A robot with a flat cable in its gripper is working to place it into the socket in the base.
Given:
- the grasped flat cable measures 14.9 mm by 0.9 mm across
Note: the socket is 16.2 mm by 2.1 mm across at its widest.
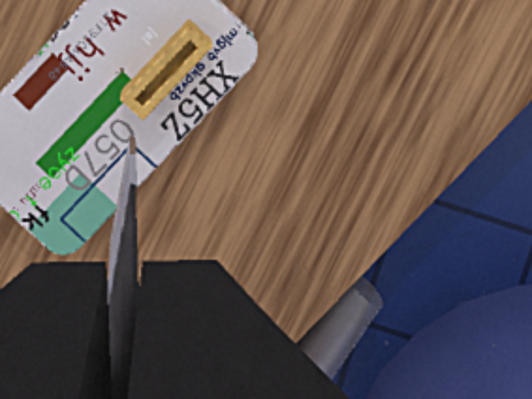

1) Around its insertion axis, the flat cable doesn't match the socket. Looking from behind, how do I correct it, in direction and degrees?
Clockwise by 33°

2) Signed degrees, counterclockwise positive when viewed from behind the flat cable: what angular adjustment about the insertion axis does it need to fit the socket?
-33

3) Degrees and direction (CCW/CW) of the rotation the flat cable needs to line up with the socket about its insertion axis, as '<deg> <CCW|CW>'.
33 CW

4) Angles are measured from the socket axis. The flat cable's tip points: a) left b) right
a

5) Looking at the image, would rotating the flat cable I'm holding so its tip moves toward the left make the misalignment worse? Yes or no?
Yes

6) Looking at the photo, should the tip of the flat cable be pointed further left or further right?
It should be pointed further right.

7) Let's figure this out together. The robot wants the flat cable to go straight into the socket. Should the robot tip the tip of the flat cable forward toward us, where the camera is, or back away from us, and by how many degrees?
Back away from us, 3 degrees.

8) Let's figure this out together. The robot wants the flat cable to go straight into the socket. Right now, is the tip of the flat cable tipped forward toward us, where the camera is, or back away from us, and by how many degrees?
Forward toward us, 3 degrees.

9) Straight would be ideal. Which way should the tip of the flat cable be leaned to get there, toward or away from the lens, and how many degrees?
Away from the lens, 3°

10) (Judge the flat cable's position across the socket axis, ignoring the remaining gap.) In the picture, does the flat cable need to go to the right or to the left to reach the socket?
It needs to go to the right.

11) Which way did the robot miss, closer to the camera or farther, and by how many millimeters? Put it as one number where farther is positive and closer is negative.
-0.7 mm
